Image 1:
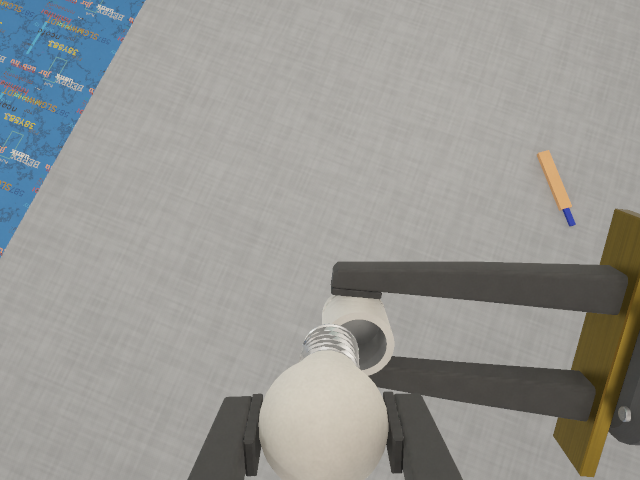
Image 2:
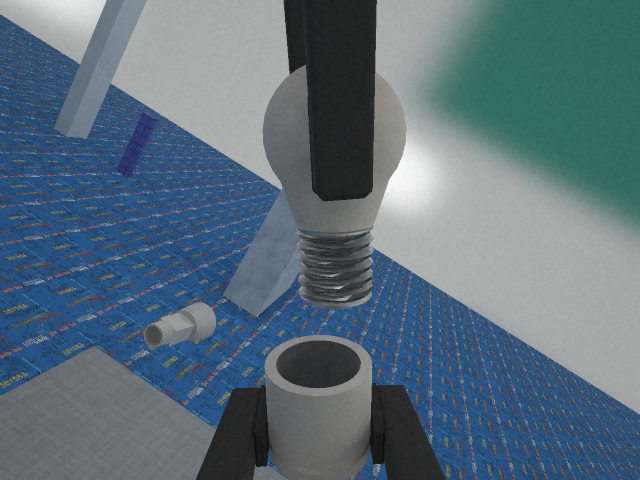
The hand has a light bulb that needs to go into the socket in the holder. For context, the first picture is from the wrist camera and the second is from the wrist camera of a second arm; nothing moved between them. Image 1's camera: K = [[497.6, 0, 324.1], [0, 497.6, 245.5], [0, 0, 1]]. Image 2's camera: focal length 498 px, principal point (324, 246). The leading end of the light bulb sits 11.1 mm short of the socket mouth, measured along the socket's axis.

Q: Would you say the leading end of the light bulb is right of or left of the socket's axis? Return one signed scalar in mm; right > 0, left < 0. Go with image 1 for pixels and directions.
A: -8.7

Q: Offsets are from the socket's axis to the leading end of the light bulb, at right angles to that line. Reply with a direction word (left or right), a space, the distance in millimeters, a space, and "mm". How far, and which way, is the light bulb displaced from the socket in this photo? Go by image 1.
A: left 8.7 mm

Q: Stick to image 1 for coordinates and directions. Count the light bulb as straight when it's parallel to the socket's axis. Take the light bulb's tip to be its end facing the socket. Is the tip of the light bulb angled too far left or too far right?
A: Too far right

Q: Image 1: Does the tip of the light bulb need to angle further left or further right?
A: Further left

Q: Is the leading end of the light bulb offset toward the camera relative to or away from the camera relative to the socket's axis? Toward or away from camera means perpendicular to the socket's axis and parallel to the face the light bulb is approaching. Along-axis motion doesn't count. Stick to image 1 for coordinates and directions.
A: Toward

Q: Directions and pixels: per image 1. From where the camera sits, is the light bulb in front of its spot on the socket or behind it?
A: in front

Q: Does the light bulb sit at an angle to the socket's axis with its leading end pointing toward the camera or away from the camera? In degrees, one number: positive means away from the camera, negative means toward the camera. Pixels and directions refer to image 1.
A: 0.5
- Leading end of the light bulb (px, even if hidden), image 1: (330, 348)
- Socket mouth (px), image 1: (358, 345)
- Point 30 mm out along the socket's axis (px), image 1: (367, 400)
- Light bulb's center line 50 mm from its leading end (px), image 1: (319, 468)
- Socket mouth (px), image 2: (318, 362)
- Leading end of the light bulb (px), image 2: (335, 295)
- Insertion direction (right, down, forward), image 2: [0.01, 0.94, 0.34]
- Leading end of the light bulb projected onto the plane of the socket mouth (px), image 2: (335, 338)
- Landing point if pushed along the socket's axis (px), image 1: (329, 331)
